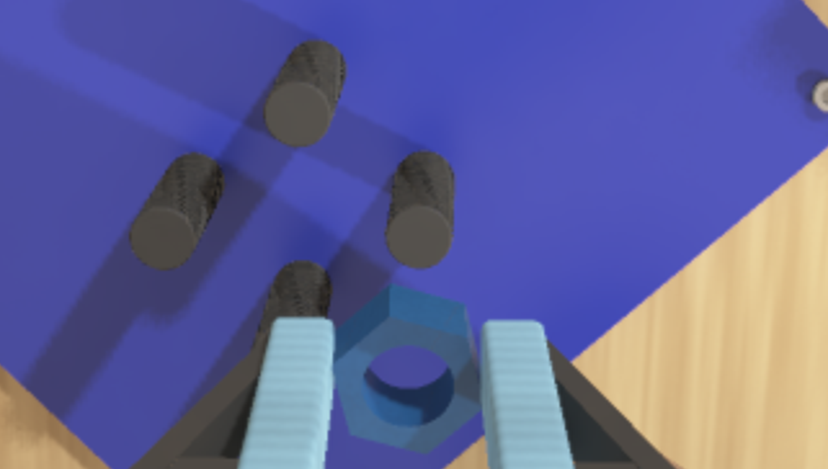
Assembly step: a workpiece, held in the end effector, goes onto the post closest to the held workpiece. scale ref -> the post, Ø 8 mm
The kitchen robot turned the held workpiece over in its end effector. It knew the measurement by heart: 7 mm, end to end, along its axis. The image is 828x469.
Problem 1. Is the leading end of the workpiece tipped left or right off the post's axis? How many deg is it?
Left, 3°

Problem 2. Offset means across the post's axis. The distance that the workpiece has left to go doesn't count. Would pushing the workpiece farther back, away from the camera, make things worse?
Yes

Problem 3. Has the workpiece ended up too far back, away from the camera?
Yes
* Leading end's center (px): (408, 349)
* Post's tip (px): (418, 238)
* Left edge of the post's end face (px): (385, 234)
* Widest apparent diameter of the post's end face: 67 px
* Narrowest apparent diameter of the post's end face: 63 px
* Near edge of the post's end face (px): (421, 206)
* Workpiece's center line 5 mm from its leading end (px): (408, 376)
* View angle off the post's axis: 21°
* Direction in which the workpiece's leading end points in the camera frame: [0.00, -0.30, 0.95]
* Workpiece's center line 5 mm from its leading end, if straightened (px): (406, 372)
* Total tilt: 5°
